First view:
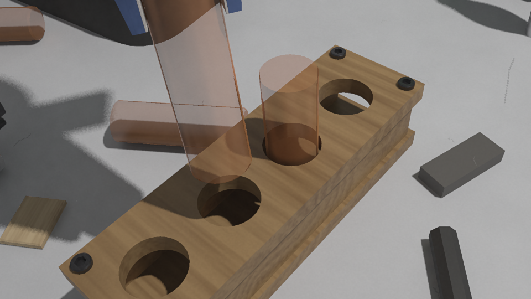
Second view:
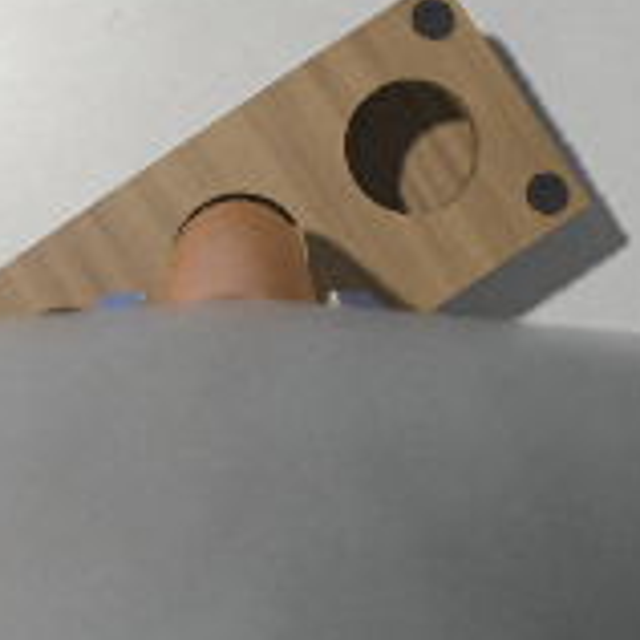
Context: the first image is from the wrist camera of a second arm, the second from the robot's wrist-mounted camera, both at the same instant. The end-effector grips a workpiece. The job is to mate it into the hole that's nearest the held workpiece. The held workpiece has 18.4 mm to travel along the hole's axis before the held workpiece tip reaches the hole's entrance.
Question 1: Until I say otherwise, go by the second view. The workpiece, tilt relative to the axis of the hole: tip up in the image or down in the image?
up
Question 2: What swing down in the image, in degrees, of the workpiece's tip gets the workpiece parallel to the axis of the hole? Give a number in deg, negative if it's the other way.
10
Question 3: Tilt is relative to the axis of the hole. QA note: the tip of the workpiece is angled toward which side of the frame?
Left
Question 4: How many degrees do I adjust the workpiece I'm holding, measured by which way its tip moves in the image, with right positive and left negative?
2°
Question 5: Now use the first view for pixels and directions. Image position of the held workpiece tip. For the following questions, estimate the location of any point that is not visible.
[221, 164]
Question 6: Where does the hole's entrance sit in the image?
[229, 199]
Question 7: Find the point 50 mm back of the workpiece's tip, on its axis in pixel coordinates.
[185, 18]
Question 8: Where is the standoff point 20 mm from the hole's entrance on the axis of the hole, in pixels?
[221, 161]
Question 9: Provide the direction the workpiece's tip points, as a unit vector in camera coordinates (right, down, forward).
[0.13, 0.78, 0.61]
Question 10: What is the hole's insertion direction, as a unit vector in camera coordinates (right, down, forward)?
[0.07, 0.68, 0.73]
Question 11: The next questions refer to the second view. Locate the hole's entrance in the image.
[240, 260]
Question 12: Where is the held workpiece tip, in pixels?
[238, 265]
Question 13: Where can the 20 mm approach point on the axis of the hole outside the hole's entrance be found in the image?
[236, 265]
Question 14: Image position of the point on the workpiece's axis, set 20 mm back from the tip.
[238, 296]
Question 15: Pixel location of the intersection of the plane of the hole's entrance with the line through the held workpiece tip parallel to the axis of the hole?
[241, 260]
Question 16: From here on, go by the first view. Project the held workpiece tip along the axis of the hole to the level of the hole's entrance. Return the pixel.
[228, 200]
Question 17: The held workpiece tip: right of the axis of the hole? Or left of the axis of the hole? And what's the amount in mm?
0 mm
